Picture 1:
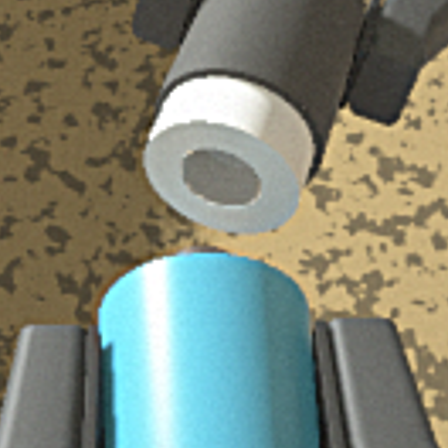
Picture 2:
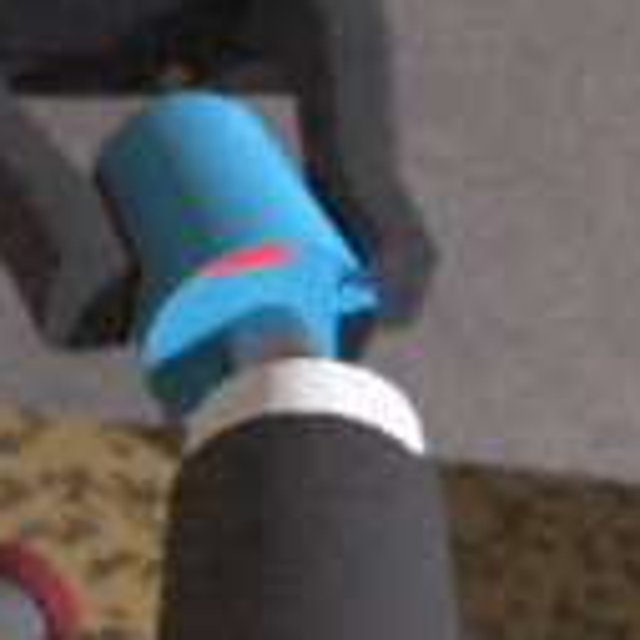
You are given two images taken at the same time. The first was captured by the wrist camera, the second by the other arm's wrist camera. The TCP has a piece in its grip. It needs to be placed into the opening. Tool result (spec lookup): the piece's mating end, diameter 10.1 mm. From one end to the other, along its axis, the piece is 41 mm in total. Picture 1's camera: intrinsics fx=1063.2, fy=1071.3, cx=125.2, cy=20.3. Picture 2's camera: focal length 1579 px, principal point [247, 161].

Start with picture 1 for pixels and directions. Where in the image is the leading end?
[201, 267]
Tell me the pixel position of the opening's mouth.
[220, 179]
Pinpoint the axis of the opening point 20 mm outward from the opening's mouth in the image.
[176, 292]
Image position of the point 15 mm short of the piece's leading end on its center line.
[207, 367]
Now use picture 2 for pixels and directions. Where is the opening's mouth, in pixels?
[303, 448]
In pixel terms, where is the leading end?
[284, 386]
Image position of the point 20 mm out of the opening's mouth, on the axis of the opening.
[301, 322]
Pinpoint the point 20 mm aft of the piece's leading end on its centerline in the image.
[228, 271]
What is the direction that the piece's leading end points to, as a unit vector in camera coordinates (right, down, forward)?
[0.31, 0.56, -0.77]
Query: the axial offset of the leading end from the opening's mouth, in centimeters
1.29
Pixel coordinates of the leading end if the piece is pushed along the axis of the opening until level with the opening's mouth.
[284, 471]
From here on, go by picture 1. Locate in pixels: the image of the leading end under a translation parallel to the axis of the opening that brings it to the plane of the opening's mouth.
[227, 196]
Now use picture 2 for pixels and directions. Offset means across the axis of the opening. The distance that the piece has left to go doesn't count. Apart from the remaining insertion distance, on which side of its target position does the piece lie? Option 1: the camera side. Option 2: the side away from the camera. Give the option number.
2
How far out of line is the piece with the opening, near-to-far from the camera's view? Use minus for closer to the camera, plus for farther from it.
+3.1 mm
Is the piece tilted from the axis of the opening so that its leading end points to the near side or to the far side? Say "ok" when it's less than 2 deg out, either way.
Far side
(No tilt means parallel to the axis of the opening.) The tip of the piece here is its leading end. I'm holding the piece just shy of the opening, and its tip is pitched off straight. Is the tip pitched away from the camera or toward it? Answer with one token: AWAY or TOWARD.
AWAY
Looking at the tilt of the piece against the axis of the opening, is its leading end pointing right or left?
Right
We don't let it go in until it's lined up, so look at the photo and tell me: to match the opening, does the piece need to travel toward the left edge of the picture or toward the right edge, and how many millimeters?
Toward the right edge, 1.9 mm
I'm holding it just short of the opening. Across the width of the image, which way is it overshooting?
To the left.
